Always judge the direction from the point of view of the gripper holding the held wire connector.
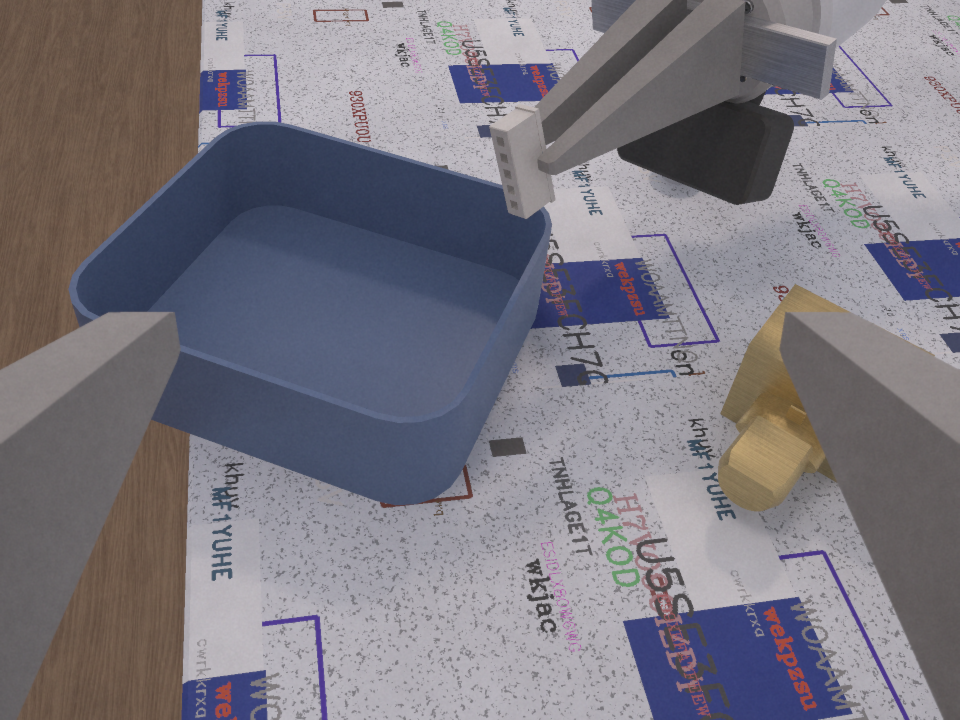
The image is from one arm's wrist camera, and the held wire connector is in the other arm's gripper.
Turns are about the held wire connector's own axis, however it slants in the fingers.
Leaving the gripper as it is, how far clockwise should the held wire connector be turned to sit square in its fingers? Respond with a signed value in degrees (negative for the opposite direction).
-7.0

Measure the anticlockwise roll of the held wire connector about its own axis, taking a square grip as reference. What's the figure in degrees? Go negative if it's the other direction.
-7.0
